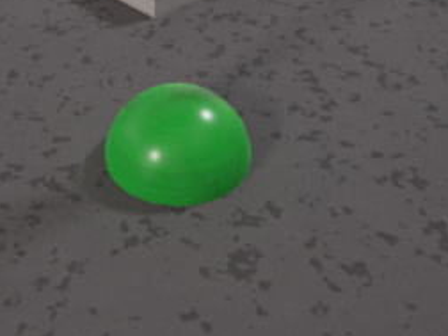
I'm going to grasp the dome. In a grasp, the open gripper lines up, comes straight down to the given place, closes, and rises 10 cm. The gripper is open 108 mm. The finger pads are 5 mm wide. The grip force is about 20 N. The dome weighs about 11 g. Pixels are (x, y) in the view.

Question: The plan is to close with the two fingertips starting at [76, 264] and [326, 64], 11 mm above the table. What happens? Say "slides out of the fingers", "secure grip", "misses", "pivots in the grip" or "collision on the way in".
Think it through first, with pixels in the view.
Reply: Way in: clear.
The fingers overlap it by 5 mm from their tips.
They meet a corner or a slope.
That's too steep for friction to hold.
Answer: slides out of the fingers
